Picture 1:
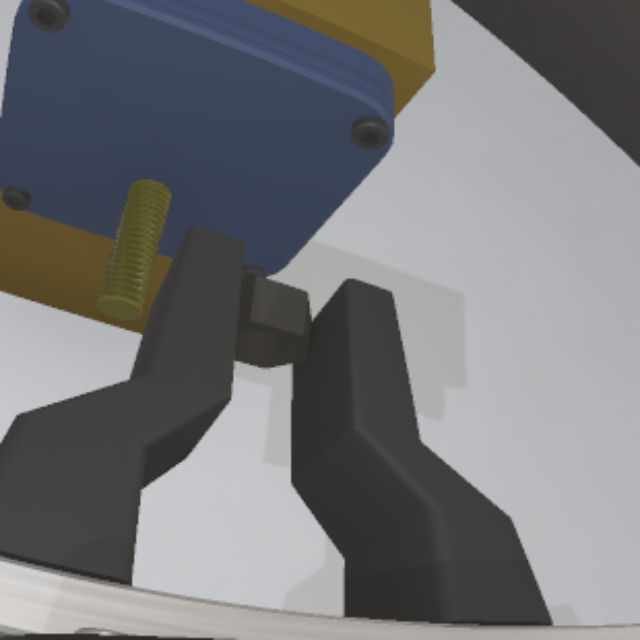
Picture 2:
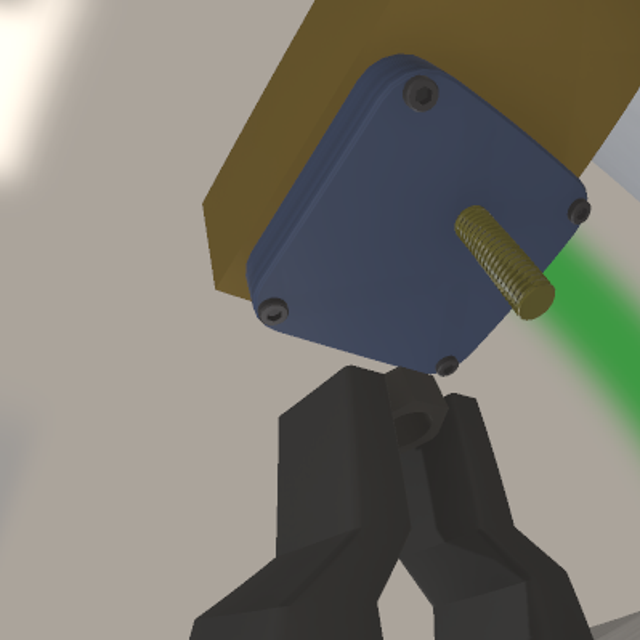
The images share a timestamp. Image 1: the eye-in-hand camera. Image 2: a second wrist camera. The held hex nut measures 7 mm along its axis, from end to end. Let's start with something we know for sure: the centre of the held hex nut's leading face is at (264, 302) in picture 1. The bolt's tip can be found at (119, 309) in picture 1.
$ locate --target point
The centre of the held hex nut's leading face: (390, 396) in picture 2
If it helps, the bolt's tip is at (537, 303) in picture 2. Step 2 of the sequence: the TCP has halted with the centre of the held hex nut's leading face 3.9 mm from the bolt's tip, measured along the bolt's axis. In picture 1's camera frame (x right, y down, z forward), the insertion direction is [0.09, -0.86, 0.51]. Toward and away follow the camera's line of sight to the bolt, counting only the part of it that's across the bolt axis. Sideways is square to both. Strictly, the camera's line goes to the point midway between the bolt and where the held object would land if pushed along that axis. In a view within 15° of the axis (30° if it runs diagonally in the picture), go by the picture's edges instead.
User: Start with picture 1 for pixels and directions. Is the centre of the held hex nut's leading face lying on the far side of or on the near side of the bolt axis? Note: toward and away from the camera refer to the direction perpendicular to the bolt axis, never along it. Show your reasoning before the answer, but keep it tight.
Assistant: Picture 1: leading end at (264, 302), bolt at (119, 309)
Picture 2: leading end at (390, 396), bolt at (537, 303)
Let g be the gap along the axis, d the offset away from picture 1's camera, and s the offset to the right in picture 1
s ≈ 21.2 mm
In picture 1 it looks -6.0 mm out along the axis: 0.9 g + 0.44 d - 0.05 s = -6.0
In picture 2 it looks 26.4 mm across the axis (down is positive): -0.91 d + 0.42 s = 26.4
Solving: g = 3.9 mm, d = -19.2 mm
Answer: Near side

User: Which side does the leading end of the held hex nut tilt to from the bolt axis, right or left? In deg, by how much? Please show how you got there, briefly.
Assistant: Leading end at (264, 302)
10 mm back along its center line: (255, 368)
If it were straight, that would be at (255, 368)
The difference has a component of 0.0 px left
At about 7.54 px/mm, that's 0.0 / 7.54 = 0.0 mm
Its tail end leans asin(0.0 / 10) = 0° that way
Answer: 0 degrees
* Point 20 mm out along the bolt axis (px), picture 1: (92, 423)
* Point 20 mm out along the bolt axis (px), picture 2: (602, 394)
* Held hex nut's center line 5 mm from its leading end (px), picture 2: (400, 421)
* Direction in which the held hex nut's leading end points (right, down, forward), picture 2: [-0.09, -0.60, 0.79]
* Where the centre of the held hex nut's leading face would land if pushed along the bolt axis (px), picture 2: (382, 378)
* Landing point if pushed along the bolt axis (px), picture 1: (267, 278)

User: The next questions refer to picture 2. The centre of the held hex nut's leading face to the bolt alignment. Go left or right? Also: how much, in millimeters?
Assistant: Right, 28.1 mm
